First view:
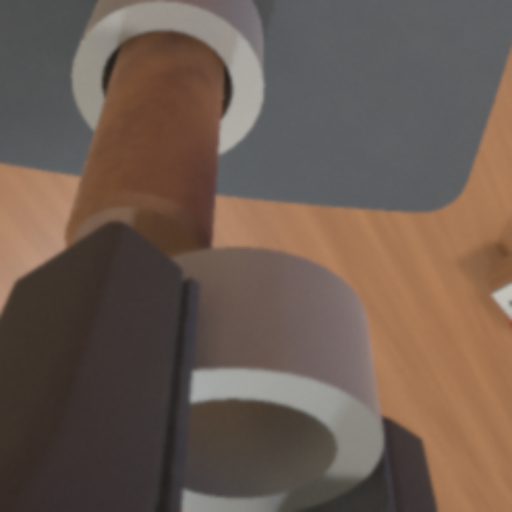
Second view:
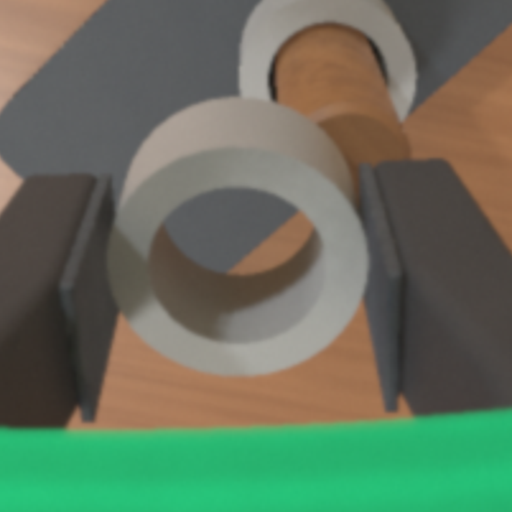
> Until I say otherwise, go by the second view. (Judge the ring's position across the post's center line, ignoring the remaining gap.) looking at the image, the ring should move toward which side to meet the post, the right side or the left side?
the right side
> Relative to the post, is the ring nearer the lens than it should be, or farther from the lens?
Farther
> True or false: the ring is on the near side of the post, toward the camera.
False
